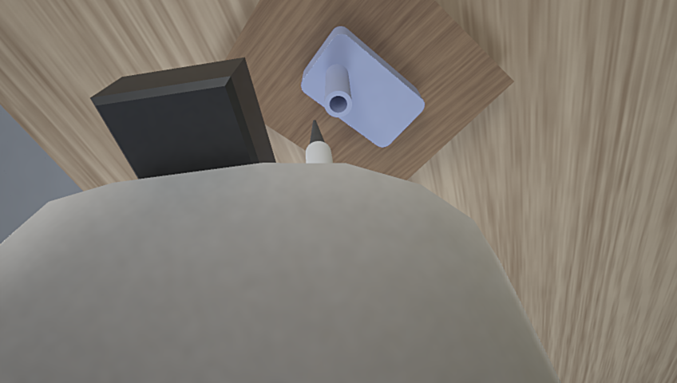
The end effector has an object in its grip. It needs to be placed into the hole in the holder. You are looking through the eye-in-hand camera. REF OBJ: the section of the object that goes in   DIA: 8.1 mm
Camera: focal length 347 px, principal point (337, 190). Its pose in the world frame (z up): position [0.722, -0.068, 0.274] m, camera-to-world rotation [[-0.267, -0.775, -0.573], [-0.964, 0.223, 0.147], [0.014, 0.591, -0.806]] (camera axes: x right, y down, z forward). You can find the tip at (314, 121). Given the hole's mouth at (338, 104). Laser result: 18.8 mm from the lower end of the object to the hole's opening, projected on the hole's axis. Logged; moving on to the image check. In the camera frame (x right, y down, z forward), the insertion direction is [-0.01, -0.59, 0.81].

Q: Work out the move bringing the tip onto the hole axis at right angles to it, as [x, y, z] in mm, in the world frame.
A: [-2.3, -11.8, 0.0]
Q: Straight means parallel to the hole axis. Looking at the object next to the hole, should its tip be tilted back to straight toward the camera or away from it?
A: Its tip should be tilted back toward the camera.
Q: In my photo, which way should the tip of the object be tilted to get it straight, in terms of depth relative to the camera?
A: Toward the camera
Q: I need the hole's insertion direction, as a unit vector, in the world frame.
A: [0.00, 0.00, -1.00]
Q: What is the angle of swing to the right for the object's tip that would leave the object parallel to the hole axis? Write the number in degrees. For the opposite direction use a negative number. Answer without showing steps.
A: 4.8
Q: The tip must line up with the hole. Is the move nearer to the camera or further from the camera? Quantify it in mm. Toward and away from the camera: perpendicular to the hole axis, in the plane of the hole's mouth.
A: 1.4 mm nearer
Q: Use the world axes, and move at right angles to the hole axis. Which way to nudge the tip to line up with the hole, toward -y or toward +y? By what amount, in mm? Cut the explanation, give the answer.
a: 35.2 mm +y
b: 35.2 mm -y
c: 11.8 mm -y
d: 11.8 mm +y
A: c
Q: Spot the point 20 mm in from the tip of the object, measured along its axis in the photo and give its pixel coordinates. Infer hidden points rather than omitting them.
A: (316, 138)
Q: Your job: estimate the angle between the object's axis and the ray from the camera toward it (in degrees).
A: 22.2
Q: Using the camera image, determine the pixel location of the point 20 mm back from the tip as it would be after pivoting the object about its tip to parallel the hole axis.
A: (312, 140)
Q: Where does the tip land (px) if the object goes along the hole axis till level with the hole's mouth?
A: (315, 106)
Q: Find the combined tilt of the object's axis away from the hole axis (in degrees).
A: 5.7
